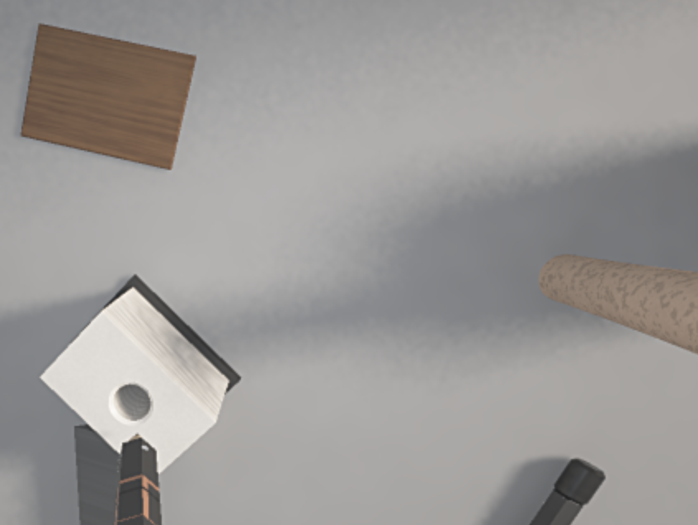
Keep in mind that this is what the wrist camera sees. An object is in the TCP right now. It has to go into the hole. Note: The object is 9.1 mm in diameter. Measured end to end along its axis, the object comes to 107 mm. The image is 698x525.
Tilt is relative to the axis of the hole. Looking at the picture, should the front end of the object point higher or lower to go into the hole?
higher

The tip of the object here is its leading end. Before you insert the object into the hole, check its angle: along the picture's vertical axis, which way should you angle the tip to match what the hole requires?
Up

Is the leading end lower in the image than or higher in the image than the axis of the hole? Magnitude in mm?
6.5 mm lower

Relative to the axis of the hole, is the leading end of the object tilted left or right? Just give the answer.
Left

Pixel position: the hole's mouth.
x=130, y=403

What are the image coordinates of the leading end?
x=137, y=435

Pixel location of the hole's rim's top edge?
x=130, y=385

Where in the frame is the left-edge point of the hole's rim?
x=112, y=402

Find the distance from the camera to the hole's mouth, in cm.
16.5 cm

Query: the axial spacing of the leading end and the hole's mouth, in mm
4.1

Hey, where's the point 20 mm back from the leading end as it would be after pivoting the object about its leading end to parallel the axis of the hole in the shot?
x=116, y=471

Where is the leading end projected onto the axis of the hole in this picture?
x=126, y=409

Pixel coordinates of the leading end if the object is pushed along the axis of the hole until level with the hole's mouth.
x=140, y=428
